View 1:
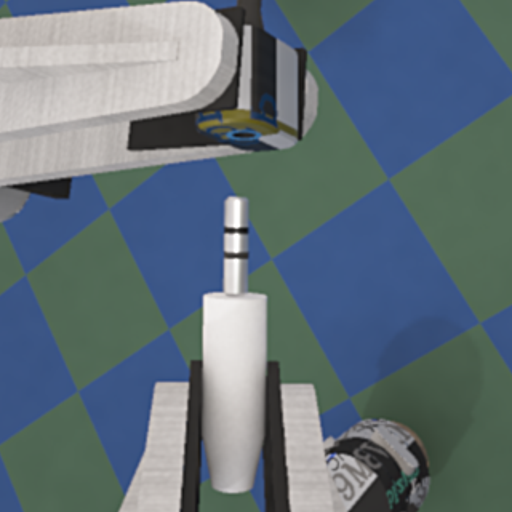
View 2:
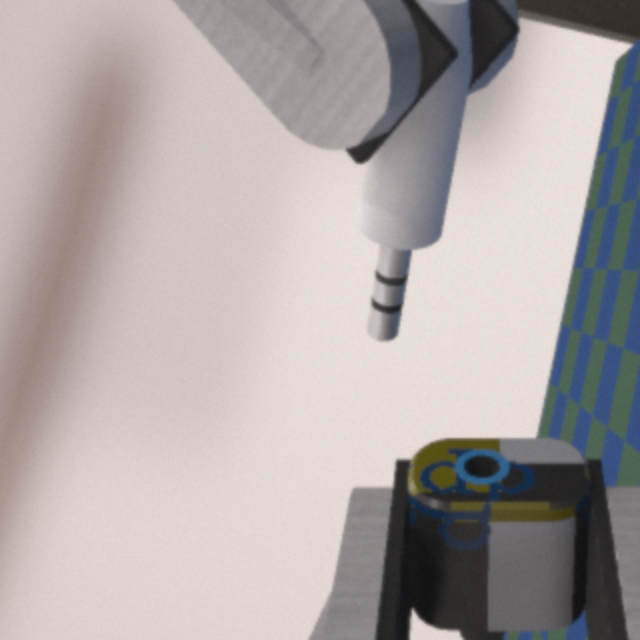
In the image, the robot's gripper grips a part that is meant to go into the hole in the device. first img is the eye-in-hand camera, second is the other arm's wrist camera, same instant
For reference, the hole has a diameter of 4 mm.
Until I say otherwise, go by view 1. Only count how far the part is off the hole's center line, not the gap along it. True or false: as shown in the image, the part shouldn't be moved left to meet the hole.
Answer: True
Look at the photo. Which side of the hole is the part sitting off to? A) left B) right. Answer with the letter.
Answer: A
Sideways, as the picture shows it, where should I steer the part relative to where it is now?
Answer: Further right
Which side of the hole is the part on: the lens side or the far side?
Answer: the lens side
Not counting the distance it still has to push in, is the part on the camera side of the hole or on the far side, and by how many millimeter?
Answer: On the camera side, 12.3 mm.
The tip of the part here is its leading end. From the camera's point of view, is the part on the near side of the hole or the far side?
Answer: The near side.
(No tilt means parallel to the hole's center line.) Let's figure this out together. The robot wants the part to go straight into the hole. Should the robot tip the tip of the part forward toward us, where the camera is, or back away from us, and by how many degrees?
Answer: Back away from us, 12 degrees.
